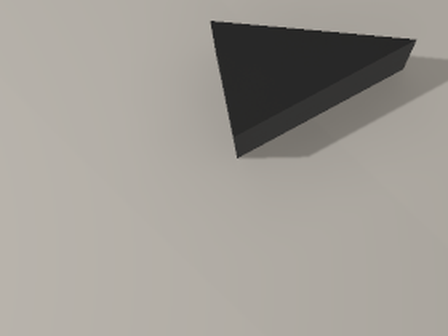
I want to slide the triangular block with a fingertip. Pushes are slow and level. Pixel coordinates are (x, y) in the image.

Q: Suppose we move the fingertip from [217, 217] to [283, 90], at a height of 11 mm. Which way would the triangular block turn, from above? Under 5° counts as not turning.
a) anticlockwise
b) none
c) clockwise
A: c
